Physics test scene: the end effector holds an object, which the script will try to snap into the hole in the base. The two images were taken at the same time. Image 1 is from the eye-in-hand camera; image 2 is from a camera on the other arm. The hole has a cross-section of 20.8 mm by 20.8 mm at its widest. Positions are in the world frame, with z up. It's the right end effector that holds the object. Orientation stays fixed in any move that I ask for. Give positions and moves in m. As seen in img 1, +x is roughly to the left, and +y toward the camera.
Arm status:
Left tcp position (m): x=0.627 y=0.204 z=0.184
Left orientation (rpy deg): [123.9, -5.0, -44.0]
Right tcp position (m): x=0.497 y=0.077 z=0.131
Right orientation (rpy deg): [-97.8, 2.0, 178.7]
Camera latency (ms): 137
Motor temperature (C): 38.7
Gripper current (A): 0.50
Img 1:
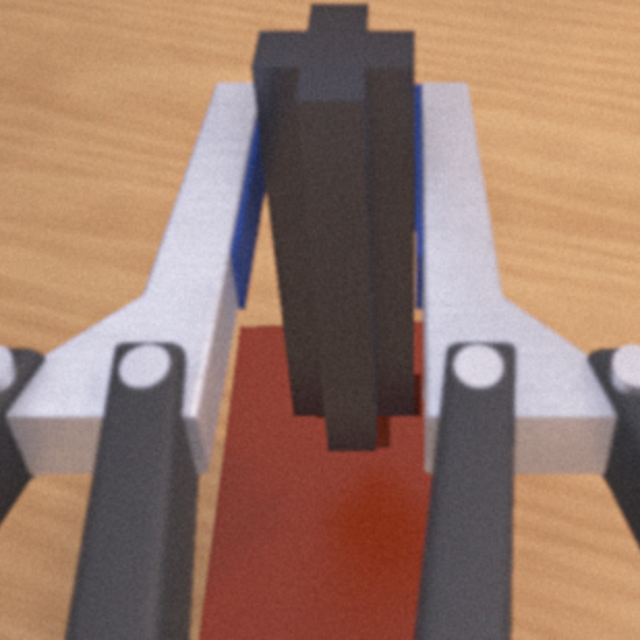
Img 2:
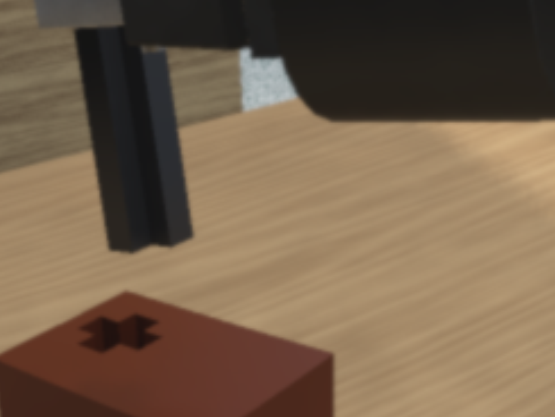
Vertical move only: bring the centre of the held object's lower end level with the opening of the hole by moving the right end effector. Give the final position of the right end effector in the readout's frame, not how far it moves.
x=0.497 y=0.077 z=0.103
